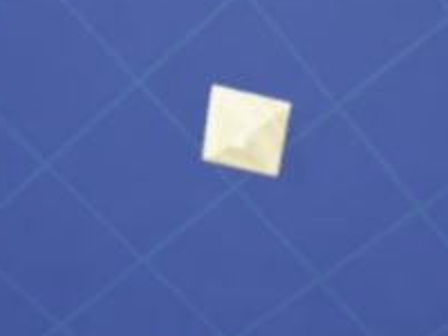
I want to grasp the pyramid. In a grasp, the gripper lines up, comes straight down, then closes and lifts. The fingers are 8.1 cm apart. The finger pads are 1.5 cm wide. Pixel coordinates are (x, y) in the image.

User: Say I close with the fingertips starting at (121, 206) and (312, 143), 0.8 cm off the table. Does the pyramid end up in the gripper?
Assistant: No.
